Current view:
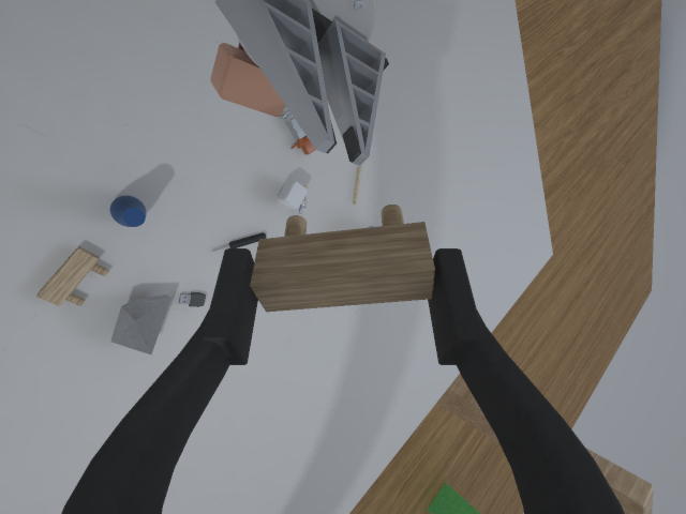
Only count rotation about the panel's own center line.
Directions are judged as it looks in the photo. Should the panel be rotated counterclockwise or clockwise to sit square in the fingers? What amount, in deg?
9° clockwise
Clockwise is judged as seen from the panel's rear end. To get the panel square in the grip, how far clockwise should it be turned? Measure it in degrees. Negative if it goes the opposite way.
9
